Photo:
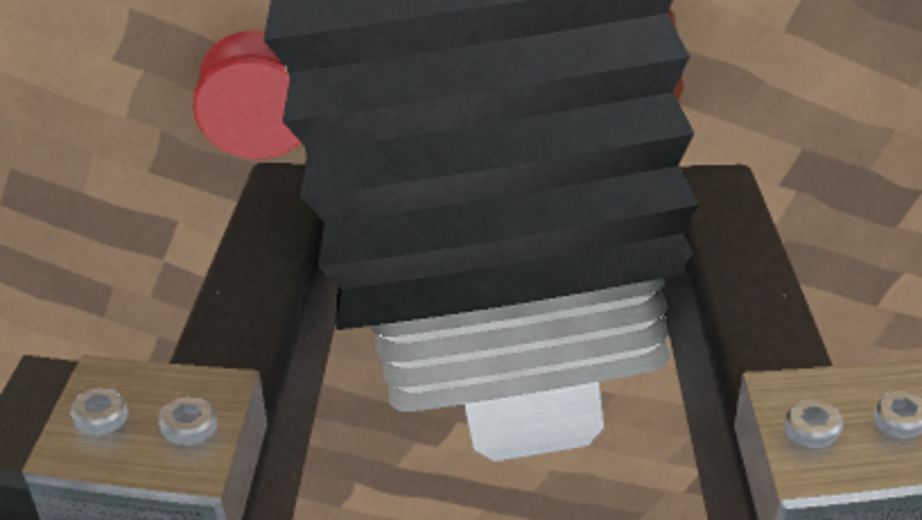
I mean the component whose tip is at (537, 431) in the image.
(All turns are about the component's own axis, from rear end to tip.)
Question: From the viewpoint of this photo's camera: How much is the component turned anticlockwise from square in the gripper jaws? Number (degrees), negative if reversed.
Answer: 6
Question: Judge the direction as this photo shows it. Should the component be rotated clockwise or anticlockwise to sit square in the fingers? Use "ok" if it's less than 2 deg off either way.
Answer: Clockwise
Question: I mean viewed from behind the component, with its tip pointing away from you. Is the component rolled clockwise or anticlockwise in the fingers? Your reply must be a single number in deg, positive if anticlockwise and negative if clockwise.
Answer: 6
